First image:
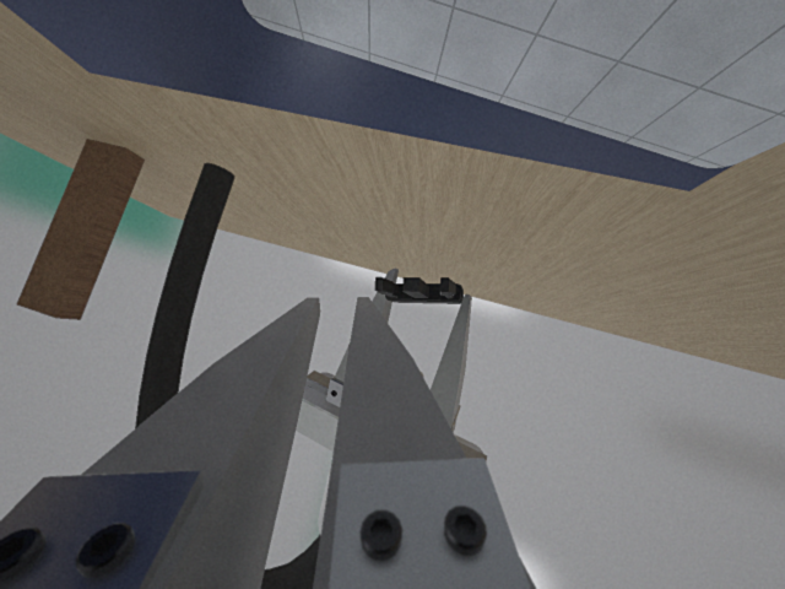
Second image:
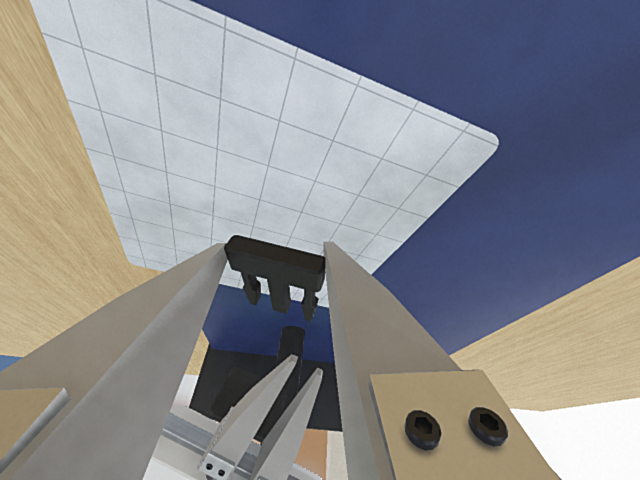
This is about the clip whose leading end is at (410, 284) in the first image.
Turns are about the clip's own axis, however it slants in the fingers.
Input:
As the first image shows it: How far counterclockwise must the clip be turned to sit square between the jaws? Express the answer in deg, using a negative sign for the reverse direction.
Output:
-19
